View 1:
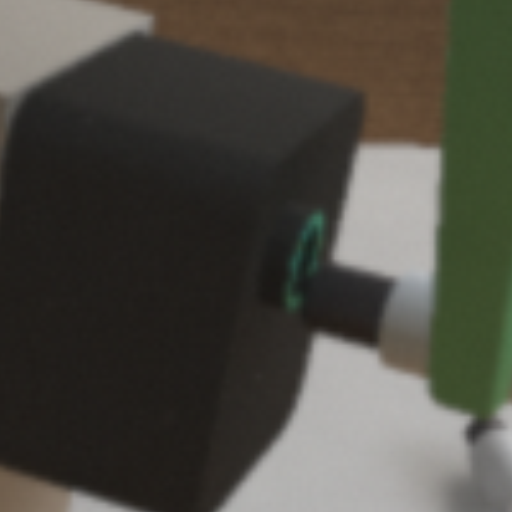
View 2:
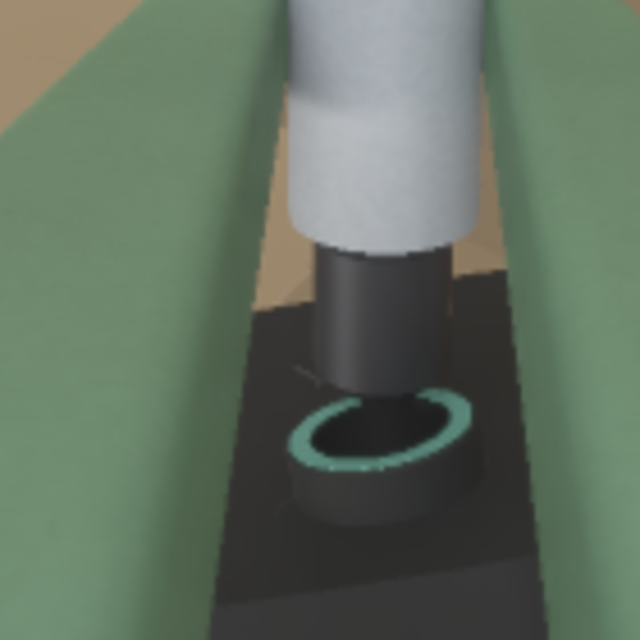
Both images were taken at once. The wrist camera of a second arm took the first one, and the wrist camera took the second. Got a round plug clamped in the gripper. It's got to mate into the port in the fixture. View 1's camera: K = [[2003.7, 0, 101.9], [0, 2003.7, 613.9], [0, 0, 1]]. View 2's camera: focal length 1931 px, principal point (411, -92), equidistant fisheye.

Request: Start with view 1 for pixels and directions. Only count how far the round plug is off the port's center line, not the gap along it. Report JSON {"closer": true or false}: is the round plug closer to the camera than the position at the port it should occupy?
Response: {"closer": false}
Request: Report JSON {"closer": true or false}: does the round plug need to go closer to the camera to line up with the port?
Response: {"closer": true}
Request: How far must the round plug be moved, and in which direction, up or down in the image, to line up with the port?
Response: 4 mm up
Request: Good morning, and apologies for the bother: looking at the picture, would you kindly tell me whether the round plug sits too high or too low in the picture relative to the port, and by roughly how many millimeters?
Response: Too low, by 4 mm
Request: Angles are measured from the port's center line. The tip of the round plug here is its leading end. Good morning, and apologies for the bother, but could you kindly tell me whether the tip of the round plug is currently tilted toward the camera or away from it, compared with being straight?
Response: Away
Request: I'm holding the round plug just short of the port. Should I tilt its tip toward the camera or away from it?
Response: Toward the camera.
